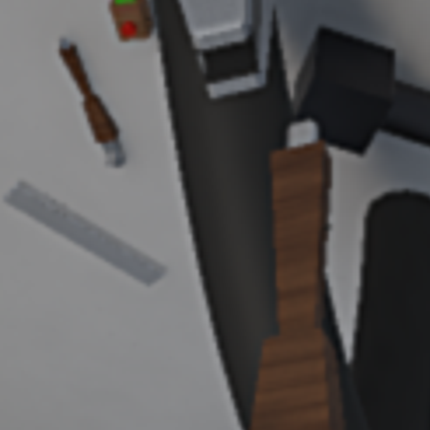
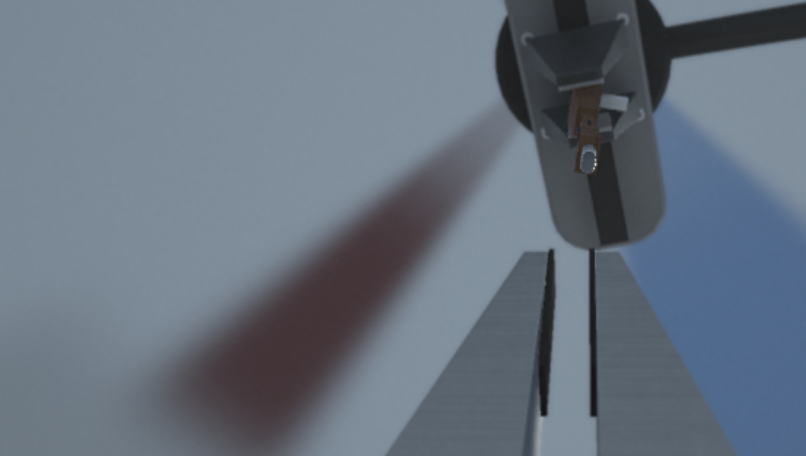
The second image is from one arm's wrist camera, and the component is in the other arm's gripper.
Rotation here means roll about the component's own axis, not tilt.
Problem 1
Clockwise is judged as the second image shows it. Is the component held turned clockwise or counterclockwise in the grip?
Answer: clockwise
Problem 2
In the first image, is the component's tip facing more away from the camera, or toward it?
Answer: away
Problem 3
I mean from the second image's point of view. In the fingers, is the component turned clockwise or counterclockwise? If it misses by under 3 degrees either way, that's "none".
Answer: clockwise
